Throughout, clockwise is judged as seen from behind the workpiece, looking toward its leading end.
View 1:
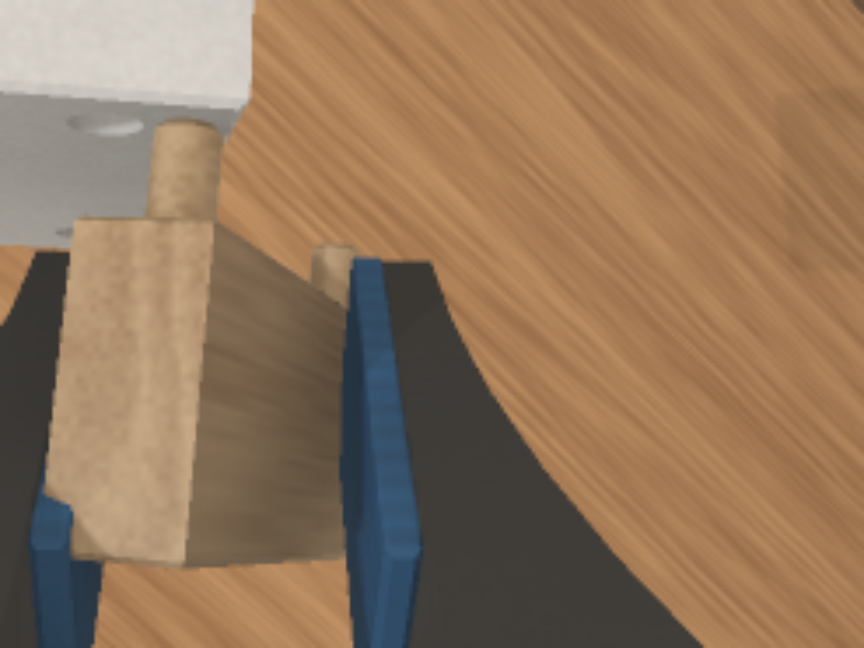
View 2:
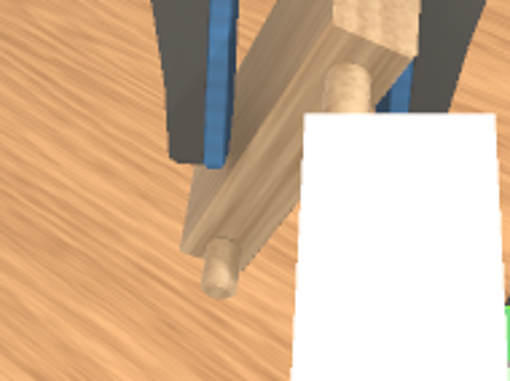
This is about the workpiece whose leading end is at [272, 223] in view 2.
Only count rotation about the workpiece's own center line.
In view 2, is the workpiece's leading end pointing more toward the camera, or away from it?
toward

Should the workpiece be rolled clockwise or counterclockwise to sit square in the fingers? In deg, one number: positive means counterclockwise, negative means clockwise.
-20
